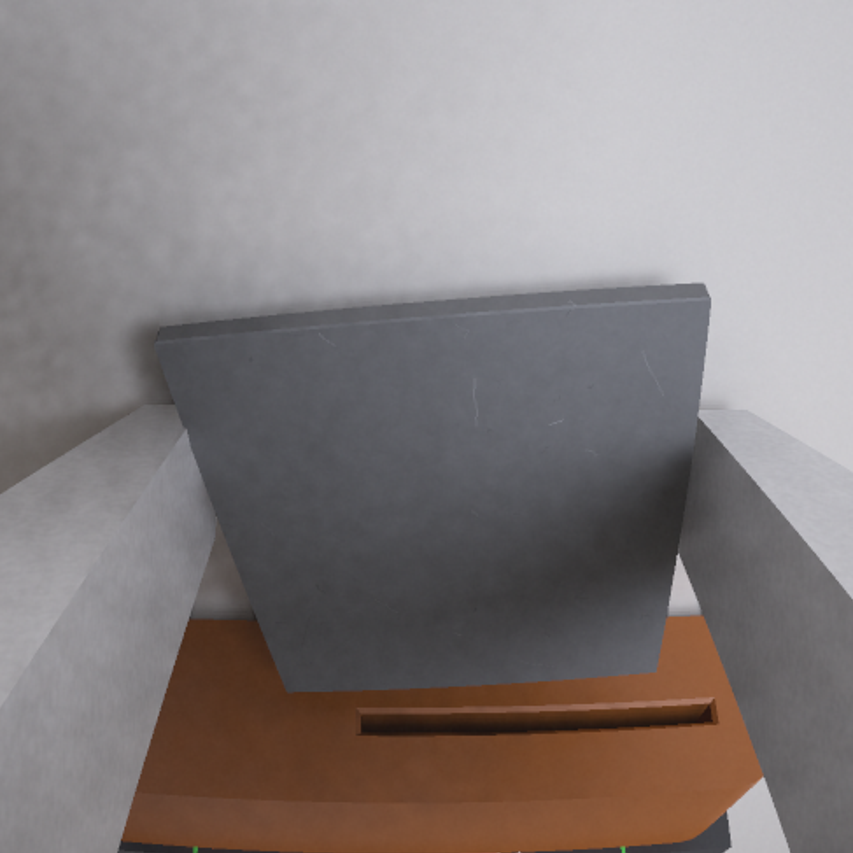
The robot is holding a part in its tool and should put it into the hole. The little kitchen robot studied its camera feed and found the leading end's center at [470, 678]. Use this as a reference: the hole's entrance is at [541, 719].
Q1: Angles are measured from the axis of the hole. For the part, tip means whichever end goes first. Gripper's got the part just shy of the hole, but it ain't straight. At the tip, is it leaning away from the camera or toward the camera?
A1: Toward
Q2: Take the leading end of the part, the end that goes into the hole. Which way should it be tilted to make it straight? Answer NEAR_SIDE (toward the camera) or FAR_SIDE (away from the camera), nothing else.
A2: FAR_SIDE
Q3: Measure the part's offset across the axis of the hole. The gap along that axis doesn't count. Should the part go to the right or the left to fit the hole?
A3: It should go to the right.
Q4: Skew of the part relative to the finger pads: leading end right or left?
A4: Right
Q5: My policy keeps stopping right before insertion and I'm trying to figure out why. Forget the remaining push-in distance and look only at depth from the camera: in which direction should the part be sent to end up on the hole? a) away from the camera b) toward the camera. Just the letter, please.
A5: b
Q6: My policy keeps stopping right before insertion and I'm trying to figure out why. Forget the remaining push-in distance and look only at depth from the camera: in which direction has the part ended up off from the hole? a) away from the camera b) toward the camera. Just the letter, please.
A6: a
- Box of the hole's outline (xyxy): [360, 701, 714, 731]
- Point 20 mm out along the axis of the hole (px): [565, 653]
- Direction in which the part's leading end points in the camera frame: [0.13, 0.73, 0.67]
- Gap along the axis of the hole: 6 mm
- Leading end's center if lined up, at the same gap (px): [547, 702]
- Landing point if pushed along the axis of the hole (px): [467, 696]
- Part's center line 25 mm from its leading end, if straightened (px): [485, 577]
